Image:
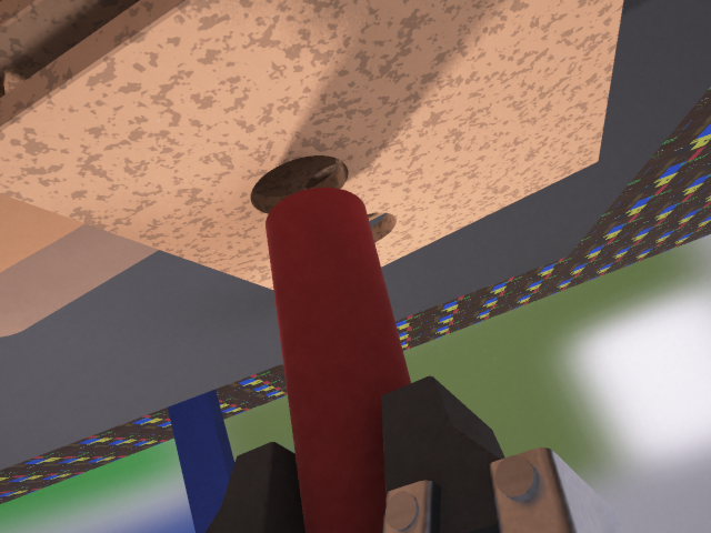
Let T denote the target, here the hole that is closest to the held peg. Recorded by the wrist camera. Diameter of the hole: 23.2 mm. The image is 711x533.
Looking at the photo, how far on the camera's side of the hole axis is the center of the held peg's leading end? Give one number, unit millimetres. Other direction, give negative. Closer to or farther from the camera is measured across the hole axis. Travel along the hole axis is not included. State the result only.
-1

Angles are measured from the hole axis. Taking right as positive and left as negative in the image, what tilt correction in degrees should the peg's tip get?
-7°

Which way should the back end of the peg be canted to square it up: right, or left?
It should be canted right.

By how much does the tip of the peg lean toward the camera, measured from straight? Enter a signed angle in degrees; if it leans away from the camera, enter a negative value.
-11°

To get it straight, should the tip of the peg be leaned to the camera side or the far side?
Lean it 11° to the camera side.
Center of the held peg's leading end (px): (316, 221)
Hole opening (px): (300, 187)
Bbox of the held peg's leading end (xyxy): [265, 187, 366, 250]
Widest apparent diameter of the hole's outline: 102 px
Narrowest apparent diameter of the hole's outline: 52 px
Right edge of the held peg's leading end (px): (366, 209)
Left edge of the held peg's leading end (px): (267, 233)
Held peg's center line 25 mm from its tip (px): (336, 320)
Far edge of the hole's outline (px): (308, 209)
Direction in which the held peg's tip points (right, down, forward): [-0.20, -0.83, 0.52]
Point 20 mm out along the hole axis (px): (328, 263)
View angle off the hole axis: 60°
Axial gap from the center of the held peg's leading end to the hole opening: 9 mm
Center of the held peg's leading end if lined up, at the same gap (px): (312, 220)
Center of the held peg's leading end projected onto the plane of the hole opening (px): (304, 187)
